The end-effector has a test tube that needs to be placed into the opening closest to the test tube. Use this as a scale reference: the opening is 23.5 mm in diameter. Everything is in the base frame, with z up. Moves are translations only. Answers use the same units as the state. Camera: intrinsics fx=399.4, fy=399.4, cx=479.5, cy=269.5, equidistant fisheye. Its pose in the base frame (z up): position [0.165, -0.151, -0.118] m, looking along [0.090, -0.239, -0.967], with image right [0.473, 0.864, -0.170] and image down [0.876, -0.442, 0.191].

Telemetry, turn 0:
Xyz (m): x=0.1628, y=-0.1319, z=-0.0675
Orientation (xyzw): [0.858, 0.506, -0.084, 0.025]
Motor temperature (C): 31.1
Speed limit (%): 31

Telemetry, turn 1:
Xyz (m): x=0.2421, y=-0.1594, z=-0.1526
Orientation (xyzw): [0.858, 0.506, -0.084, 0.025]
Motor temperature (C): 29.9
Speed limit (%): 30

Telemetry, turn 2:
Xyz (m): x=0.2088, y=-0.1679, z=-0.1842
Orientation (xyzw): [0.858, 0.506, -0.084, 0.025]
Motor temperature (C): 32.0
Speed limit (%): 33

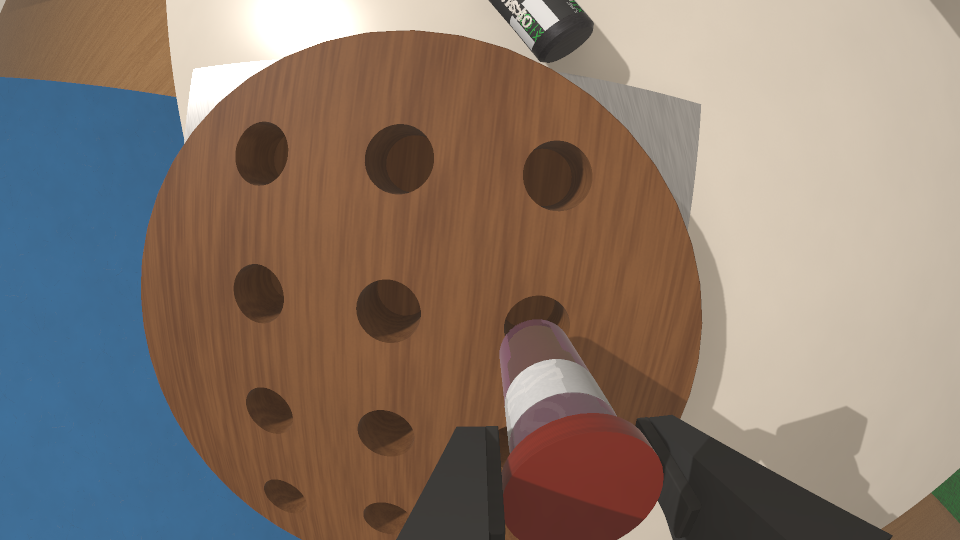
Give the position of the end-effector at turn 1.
x=0.2421, y=-0.1594, z=-0.1526
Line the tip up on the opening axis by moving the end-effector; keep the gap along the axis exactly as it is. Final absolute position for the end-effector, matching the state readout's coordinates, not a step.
x=0.2068, y=-0.1642, z=-0.1845
